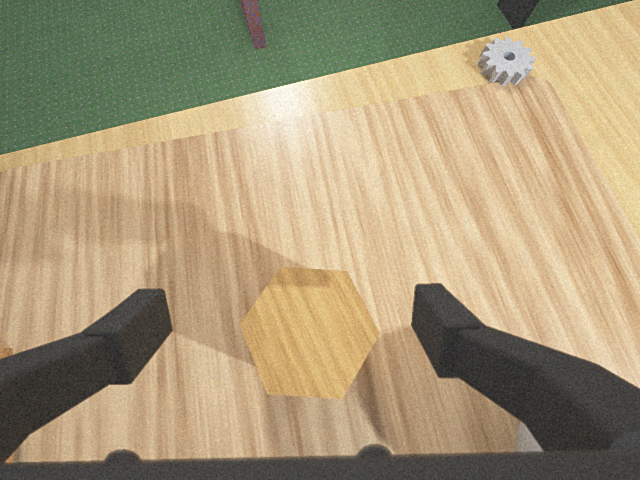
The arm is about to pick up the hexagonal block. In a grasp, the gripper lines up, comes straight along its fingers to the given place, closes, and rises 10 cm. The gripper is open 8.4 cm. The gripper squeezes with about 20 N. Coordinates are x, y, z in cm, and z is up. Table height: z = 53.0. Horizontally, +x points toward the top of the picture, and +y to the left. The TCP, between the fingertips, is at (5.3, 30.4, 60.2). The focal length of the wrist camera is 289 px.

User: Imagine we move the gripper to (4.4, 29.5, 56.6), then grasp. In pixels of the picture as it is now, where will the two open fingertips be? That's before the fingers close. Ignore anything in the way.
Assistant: (226, 336) and (410, 333)

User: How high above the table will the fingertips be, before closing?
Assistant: 3.6 cm

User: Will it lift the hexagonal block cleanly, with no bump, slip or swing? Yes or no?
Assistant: Yes

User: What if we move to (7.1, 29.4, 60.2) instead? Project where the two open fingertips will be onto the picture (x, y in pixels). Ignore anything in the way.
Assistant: (205, 258) and (435, 254)

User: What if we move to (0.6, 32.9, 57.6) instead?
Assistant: (120, 440) and (339, 436)
